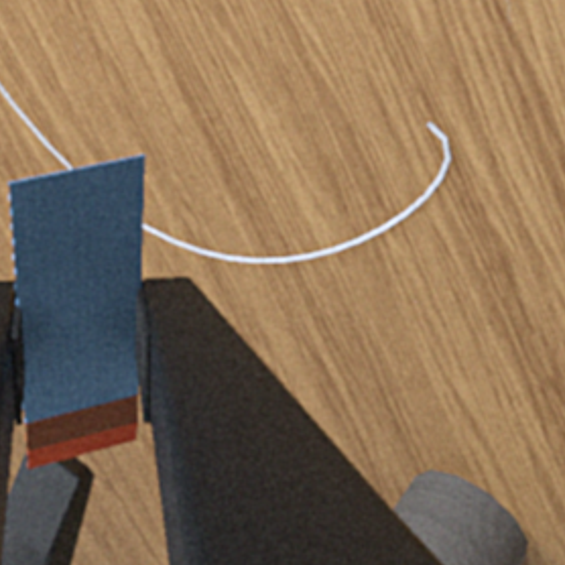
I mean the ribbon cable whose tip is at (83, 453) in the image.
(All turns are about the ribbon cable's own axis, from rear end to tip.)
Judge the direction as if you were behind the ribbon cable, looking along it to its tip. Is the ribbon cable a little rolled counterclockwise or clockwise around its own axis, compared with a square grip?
Counterclockwise

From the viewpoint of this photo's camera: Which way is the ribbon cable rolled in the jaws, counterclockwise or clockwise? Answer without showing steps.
Counterclockwise

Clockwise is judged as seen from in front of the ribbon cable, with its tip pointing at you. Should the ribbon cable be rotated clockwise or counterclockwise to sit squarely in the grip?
Counterclockwise

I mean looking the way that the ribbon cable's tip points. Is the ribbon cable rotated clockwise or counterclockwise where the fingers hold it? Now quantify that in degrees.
Counterclockwise, 16°
